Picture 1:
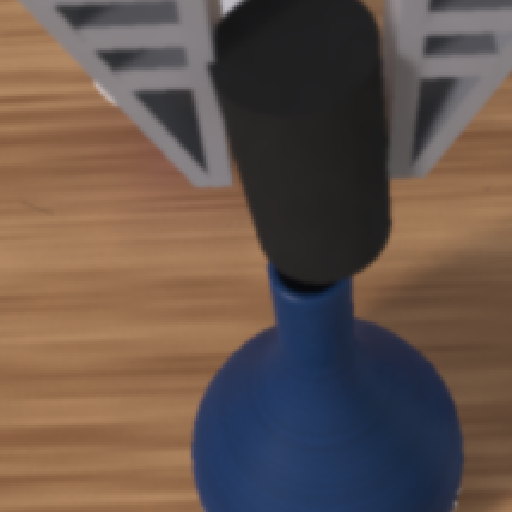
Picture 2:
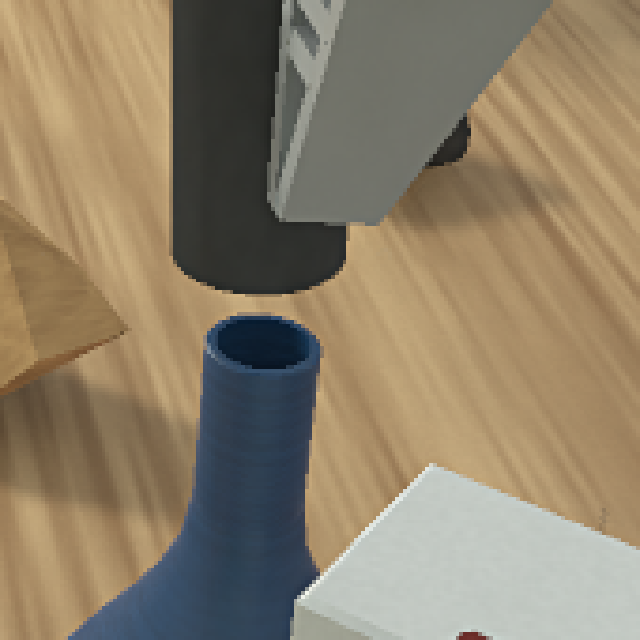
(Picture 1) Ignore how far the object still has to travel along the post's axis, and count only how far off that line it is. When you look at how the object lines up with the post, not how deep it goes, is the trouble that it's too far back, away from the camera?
No
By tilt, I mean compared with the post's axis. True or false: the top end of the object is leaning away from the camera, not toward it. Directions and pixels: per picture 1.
False
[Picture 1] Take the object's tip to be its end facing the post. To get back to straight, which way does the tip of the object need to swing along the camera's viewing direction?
Toward the camera
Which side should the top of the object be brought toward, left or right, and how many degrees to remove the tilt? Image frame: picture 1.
Right, 3°
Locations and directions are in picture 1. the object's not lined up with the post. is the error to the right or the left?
to the right
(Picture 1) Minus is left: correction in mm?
-2.0 mm
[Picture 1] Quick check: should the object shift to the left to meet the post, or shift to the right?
It should shift to the left.
